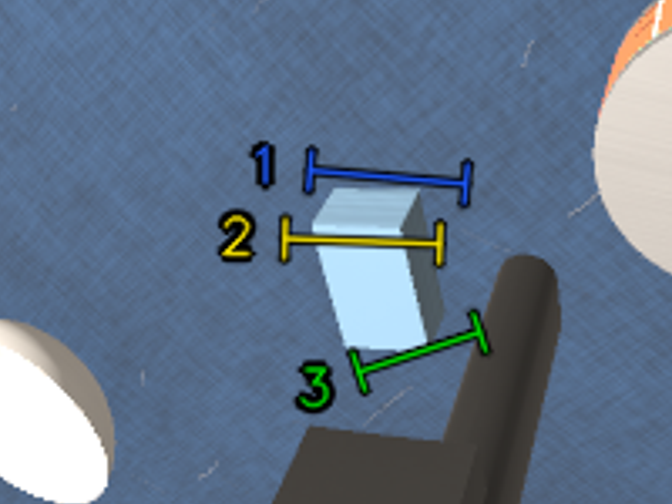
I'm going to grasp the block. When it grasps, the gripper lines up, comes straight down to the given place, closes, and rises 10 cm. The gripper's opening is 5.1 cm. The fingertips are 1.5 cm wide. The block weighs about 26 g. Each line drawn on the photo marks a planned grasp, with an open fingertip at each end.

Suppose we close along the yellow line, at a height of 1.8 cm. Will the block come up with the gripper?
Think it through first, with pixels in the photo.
Open fingertips: (284, 238) and (439, 244)
Way in: clear.
The fingers overlap it by 0.3 cm from their tips.
Width at the pads: 2.8 cm
Once gripped, the pads press on it head-on.
Weight: about 26 g
Center of mass: (381, 270), 1.7 cm horizontally from the middle of where it's gripped
The pads can hold that.
Answer: Yes.
